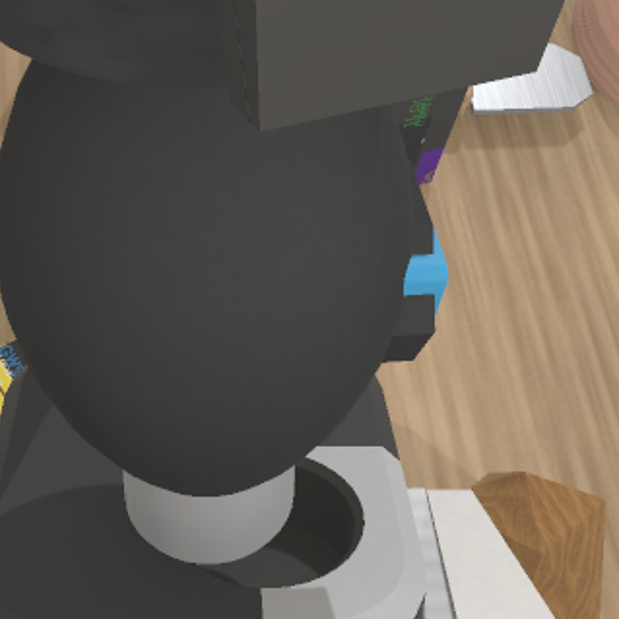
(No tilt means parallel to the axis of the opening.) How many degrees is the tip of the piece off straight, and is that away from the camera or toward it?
11°, away from the camera
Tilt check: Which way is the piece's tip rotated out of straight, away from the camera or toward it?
The tip is rotated 11° away from the camera.
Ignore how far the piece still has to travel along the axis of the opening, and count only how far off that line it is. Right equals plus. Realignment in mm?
4.3 mm
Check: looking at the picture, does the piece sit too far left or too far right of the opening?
Too far left
